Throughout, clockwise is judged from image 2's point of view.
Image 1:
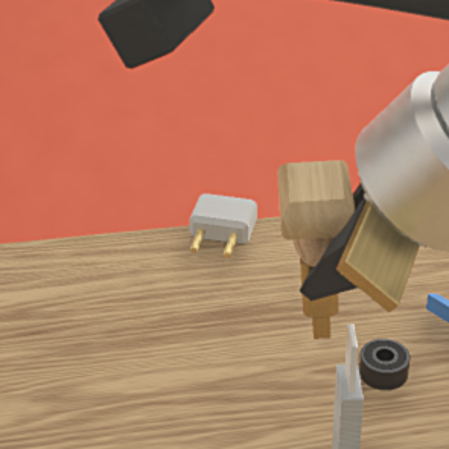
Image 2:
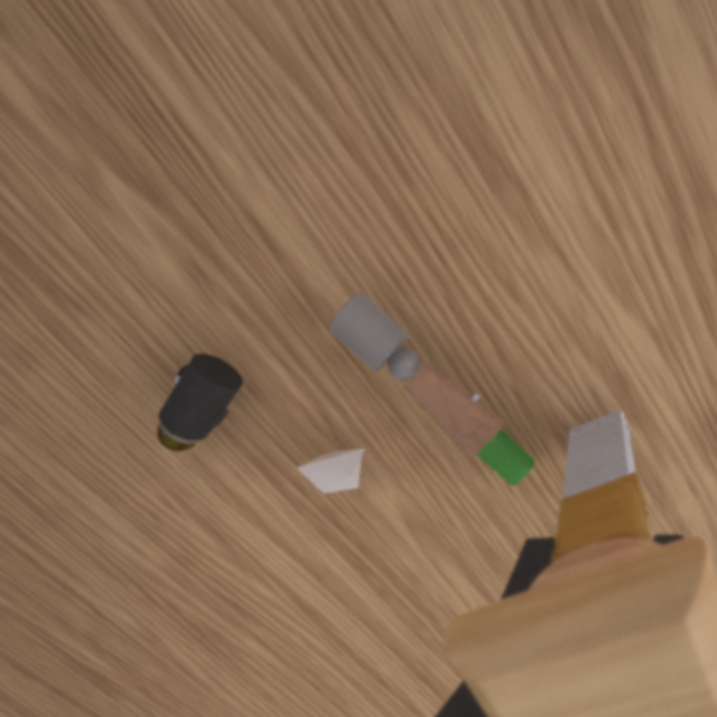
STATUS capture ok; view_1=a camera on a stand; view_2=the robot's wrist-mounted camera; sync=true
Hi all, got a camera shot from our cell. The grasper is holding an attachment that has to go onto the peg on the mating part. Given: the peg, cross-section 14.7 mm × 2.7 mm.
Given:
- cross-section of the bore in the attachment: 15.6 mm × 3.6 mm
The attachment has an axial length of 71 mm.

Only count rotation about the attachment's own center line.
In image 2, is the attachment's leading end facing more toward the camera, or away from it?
away
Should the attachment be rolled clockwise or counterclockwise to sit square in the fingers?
clockwise
